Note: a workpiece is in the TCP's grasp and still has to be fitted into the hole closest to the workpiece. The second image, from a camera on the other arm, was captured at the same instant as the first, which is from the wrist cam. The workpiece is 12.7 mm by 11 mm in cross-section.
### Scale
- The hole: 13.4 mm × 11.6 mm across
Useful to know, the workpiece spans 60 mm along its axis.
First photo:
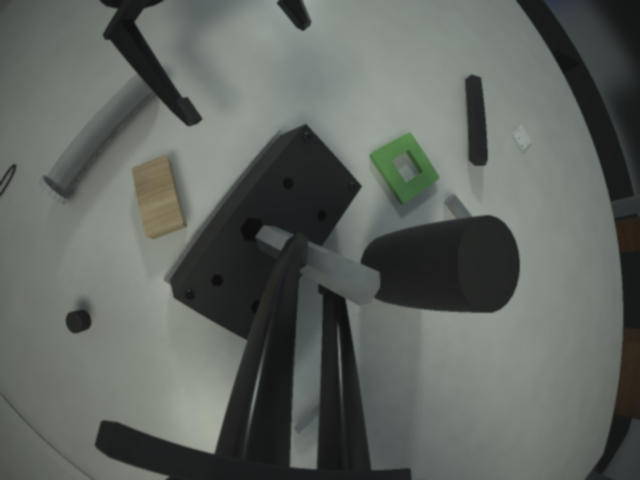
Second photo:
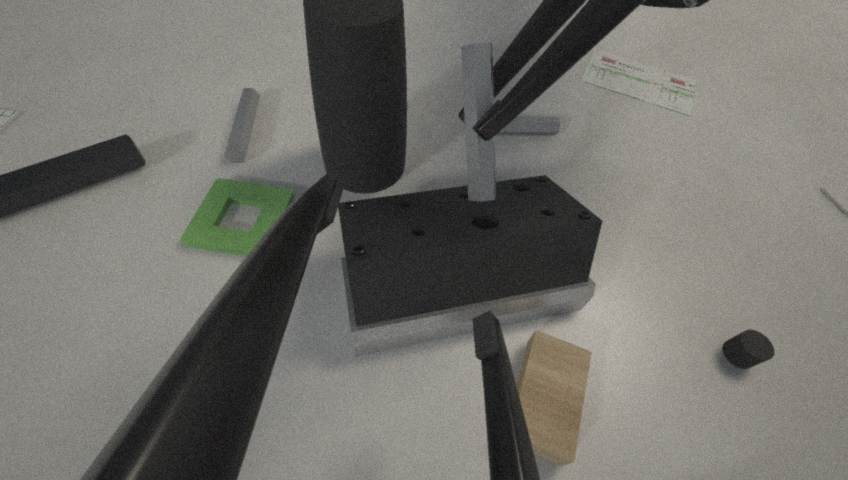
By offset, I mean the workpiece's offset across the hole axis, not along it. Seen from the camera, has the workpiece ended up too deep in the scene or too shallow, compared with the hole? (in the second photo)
Too deep
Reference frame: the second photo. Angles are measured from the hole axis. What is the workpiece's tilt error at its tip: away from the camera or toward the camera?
The tip is off by 13.7° toward the camera.
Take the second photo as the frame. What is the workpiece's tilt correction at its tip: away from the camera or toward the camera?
The tip needs 13.7° away from the camera.
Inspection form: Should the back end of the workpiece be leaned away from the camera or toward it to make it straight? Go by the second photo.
The back end should be leaned 13.7° toward the camera.
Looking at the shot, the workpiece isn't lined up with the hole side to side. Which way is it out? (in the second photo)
Left
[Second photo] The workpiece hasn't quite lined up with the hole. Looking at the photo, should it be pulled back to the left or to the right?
It should be pulled back to the right.
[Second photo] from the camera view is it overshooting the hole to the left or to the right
to the left
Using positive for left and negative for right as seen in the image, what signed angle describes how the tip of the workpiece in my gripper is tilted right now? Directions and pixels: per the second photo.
-5.2°
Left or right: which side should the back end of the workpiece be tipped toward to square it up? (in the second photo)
Right
